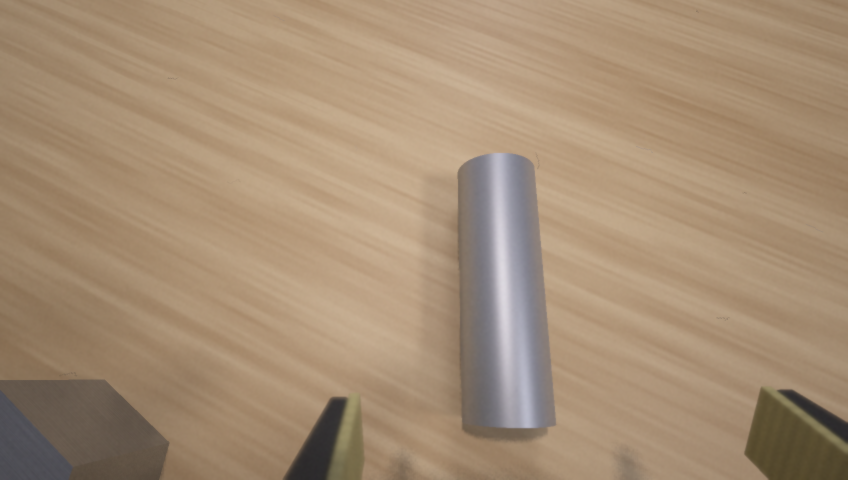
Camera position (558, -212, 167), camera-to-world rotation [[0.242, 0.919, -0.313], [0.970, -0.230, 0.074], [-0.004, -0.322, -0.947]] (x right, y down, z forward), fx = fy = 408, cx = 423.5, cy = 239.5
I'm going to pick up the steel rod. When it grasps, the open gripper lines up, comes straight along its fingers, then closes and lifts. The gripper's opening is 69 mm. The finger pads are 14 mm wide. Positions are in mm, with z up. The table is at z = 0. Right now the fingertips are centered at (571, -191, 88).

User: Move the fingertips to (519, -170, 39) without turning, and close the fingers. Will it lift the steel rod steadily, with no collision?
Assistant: No.

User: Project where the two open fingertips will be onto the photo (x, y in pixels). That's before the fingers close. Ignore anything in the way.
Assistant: (415, 227) and (621, 224)

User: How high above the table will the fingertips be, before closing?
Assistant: 39 mm

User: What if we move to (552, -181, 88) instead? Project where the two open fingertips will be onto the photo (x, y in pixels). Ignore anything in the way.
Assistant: (399, 309) and (754, 303)

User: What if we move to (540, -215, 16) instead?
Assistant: (311, 330) and (500, 326)

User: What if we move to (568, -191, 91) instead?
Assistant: (357, 411) and (755, 405)

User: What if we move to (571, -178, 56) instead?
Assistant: (433, 398) and (705, 393)

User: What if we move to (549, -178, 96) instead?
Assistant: (408, 278) and (792, 272)

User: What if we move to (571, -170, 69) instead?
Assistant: (468, 392) and (776, 387)
